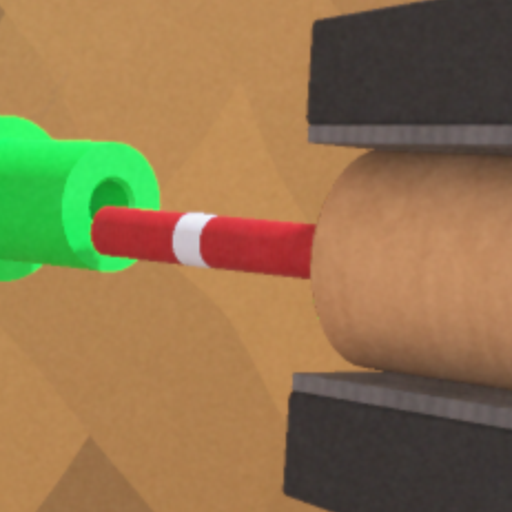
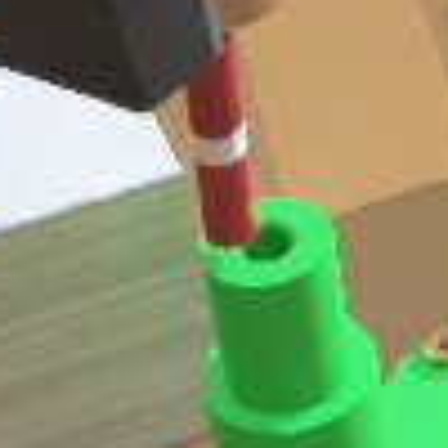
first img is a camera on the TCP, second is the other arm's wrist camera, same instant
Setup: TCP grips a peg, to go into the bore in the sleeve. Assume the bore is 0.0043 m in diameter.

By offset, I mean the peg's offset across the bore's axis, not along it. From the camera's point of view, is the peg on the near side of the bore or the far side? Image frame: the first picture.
The near side.
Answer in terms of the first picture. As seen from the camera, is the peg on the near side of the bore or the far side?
near
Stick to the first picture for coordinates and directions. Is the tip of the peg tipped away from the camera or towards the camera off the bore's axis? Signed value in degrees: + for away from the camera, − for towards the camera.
-5
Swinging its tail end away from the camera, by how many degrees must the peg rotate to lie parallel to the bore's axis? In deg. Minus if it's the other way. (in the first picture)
-5
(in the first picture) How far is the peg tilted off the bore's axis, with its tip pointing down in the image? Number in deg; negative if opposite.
0
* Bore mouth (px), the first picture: [112, 207]
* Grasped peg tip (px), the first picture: [108, 231]
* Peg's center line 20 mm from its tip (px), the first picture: [302, 250]
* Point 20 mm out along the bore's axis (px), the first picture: [289, 220]
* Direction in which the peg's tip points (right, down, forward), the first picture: [-0.75, -0.06, 0.66]
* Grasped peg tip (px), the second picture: [229, 232]
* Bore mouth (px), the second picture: [265, 241]
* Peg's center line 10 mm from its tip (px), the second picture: [218, 139]
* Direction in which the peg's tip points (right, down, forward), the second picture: [-0.03, 0.78, 0.62]
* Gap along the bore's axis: 2 mm
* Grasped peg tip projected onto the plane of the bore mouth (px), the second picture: [233, 248]
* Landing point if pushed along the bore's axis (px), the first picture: [94, 229]
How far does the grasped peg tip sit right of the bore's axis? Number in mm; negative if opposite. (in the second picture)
-3
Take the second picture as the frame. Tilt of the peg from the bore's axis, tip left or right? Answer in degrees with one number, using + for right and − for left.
-3
